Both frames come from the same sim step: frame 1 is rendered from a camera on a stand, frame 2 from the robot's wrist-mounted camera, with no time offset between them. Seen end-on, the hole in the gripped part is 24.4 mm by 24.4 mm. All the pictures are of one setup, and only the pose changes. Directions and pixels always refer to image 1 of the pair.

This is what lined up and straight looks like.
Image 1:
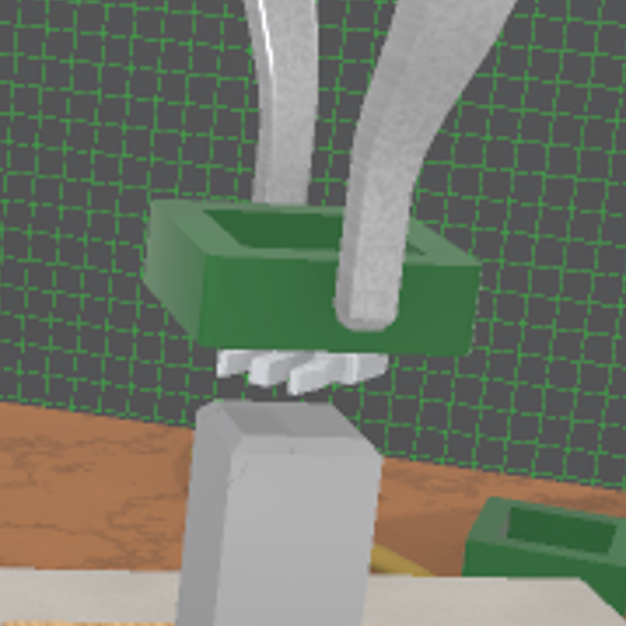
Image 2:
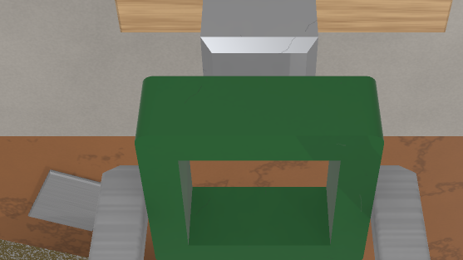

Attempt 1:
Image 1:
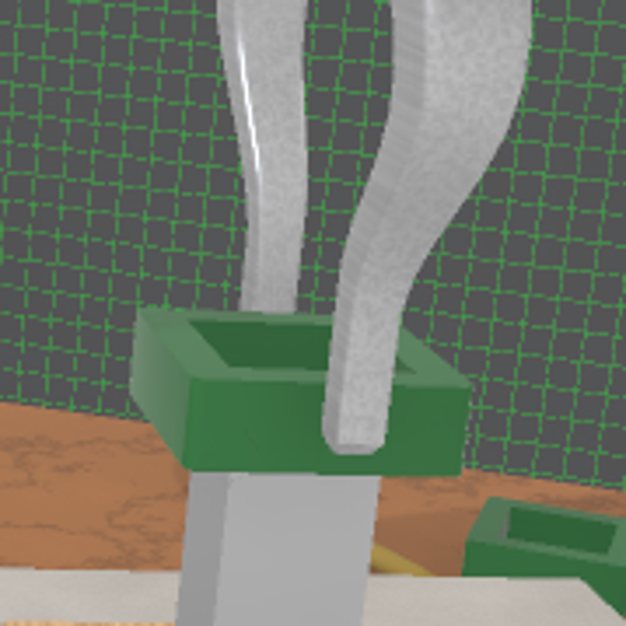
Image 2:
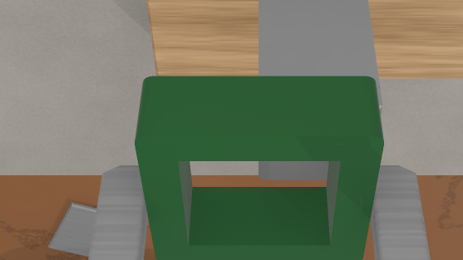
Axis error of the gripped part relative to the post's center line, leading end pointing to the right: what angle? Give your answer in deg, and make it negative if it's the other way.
0
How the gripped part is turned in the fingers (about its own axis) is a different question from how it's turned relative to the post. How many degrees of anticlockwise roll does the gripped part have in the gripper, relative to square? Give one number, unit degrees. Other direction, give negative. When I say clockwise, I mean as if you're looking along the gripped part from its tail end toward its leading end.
0
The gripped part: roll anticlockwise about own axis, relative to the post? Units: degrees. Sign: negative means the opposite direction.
0

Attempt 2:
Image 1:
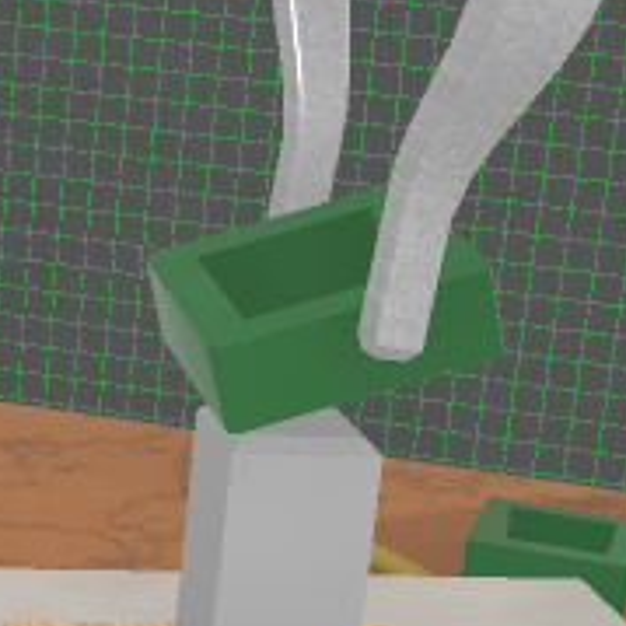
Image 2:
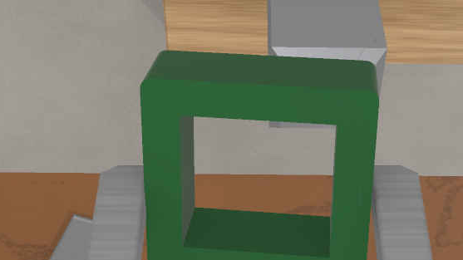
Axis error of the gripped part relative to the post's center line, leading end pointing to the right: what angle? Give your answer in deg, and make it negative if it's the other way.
16
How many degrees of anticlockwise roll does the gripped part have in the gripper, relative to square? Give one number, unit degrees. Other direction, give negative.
-1
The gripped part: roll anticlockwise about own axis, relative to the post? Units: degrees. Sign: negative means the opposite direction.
1

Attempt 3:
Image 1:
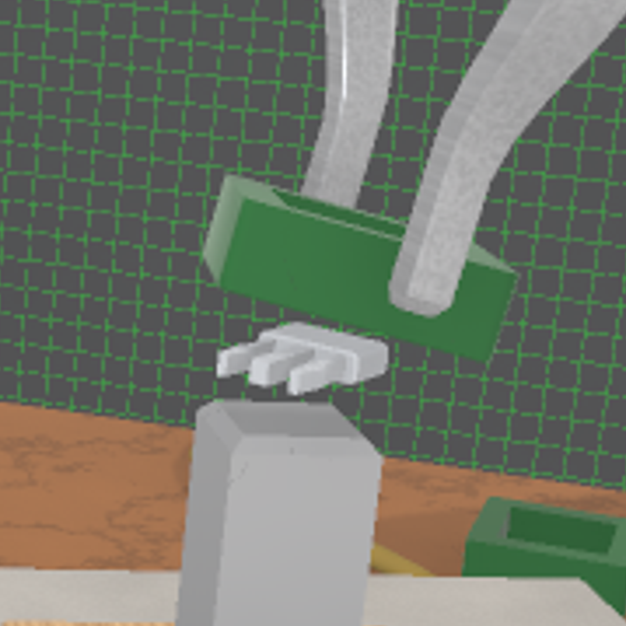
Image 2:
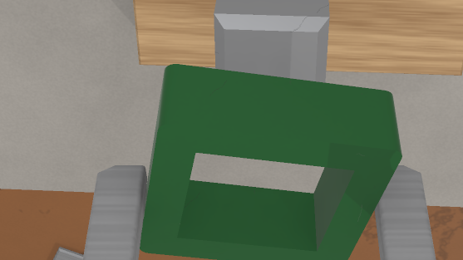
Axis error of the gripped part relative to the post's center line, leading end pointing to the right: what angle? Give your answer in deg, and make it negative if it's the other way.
-10
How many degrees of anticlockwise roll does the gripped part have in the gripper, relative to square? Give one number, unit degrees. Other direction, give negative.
-11
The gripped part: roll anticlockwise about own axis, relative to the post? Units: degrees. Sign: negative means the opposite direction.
-11

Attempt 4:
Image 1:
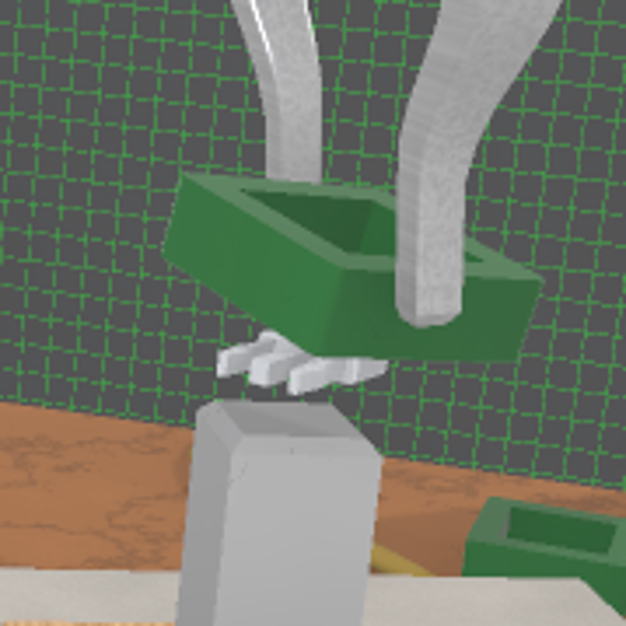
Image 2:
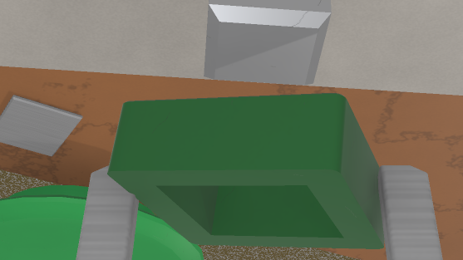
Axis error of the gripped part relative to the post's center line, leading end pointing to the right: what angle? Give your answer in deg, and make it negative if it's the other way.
-10
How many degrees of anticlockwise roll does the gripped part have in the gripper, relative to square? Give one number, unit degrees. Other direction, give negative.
18
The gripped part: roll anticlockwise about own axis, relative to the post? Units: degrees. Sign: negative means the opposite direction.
23
